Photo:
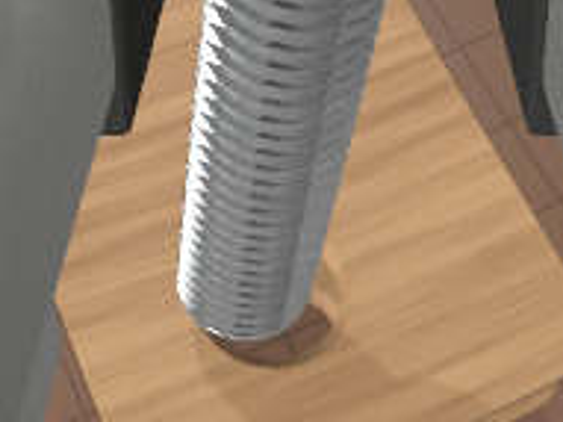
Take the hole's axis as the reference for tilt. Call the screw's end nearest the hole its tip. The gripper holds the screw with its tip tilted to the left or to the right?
The tip is tilted to the left.
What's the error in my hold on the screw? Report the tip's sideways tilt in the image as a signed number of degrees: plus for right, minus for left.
-7°
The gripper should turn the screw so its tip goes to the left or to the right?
So the tip goes to the right.
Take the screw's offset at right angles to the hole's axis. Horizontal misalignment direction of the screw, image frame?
left
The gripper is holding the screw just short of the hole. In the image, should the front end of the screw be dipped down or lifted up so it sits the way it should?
up
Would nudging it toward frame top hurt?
No
